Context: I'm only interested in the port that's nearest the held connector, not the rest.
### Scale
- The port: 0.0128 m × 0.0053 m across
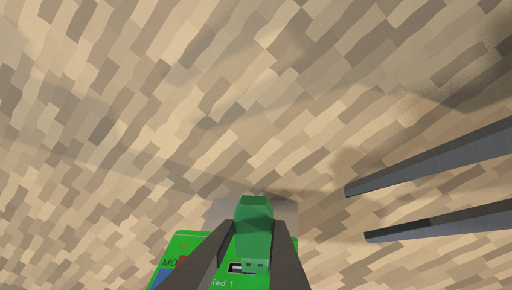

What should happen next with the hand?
Swing the held connector's back end 2° to the left, pivoting on its tip. Roll it 3° clockwise, as seen from its back end. Shift the held connector 5.9 mm to the left and 1.6 mm further from the camera. Then slide it straight in.

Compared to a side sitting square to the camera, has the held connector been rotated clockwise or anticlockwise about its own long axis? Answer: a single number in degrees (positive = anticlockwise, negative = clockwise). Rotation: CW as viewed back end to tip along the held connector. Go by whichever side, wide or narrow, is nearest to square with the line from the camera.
-6
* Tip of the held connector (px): (255, 269)
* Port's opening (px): (242, 268)
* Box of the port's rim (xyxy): [227, 262, 256, 274]
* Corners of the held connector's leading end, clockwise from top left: (242, 264), (268, 265), (267, 274), (241, 272)
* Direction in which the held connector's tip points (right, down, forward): [0.01, 0.88, 0.47]
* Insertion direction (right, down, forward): [0.05, 0.88, 0.47]
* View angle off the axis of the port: 38°

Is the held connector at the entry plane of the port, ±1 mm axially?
Yes
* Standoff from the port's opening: 0.4 mm
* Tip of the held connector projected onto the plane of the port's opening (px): (255, 269)
